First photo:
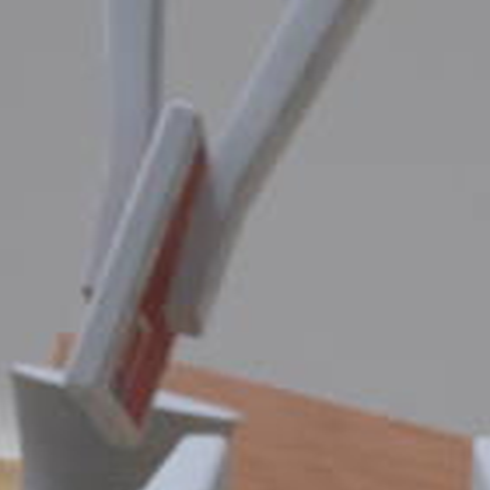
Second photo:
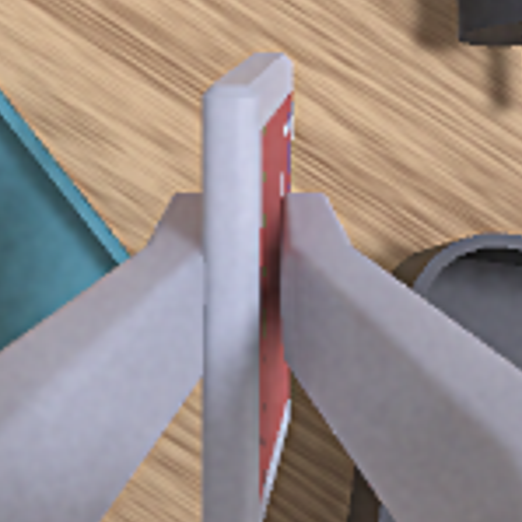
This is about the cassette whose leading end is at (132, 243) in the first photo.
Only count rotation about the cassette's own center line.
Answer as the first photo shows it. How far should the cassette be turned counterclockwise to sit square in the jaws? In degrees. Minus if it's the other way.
6
